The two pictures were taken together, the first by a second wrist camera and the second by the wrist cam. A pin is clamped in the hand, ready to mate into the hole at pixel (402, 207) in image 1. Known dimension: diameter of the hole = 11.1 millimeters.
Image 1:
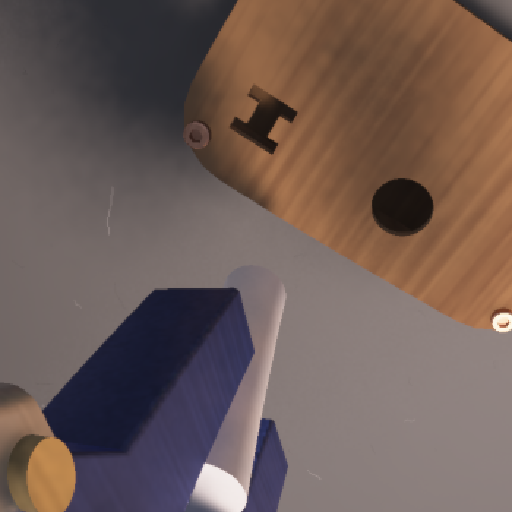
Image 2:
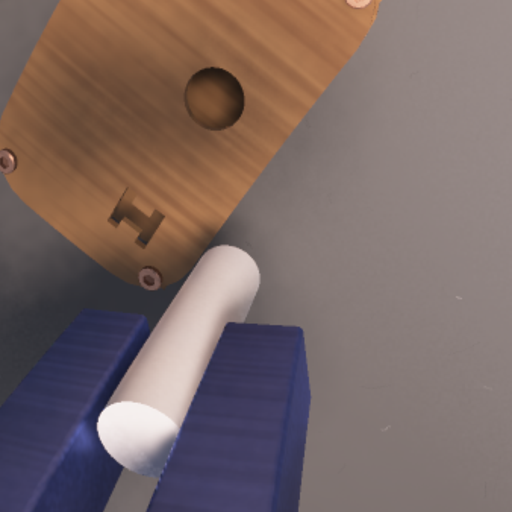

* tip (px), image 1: (254, 292)
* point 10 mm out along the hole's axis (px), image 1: (400, 232)
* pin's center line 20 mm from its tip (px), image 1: (231, 373)
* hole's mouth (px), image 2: (213, 99)
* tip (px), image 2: (228, 275)
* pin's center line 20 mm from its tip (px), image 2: (193, 341)
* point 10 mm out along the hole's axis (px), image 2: (195, 113)
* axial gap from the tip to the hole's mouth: 17.4 mm
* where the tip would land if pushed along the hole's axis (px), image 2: (253, 229)
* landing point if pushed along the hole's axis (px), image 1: (276, 243)
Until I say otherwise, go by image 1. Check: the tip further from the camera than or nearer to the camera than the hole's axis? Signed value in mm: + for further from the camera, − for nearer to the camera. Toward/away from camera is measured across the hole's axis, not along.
13.9
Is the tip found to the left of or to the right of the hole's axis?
left
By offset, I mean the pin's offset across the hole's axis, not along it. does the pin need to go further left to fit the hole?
no
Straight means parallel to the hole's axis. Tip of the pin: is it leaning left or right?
Left.
